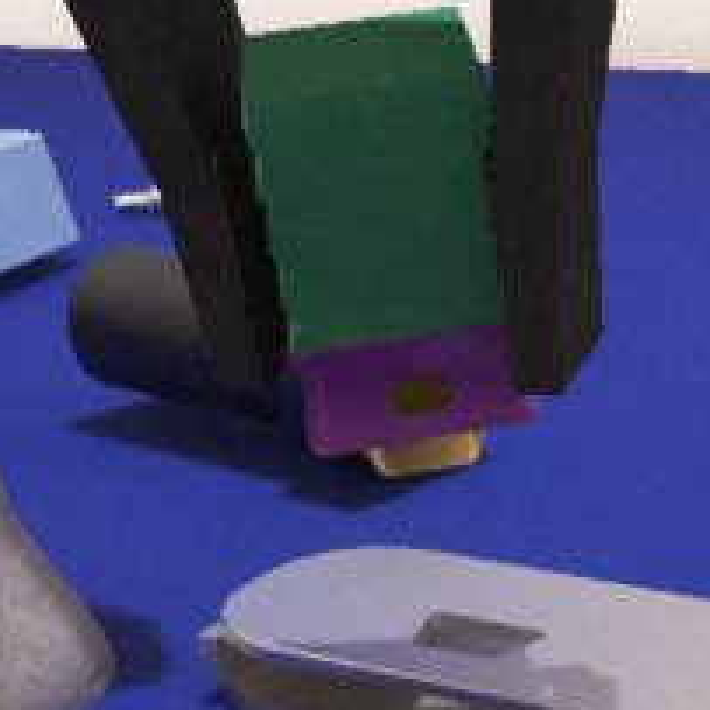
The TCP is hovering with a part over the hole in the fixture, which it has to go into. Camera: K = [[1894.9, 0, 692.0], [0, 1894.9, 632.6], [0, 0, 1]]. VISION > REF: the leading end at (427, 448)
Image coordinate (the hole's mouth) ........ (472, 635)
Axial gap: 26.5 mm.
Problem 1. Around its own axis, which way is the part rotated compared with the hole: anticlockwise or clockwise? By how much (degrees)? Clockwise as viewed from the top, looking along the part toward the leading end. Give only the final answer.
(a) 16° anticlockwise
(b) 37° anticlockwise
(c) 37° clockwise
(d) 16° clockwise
b
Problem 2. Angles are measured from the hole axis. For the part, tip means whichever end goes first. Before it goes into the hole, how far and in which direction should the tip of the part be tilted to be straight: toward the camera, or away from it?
15° toward the camera
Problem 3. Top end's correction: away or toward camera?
away
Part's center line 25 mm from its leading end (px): (396, 274)
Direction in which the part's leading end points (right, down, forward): [0.06, 0.78, 0.62]
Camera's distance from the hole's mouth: 25.7 cm
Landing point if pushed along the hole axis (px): (437, 637)
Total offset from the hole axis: 4.7 mm
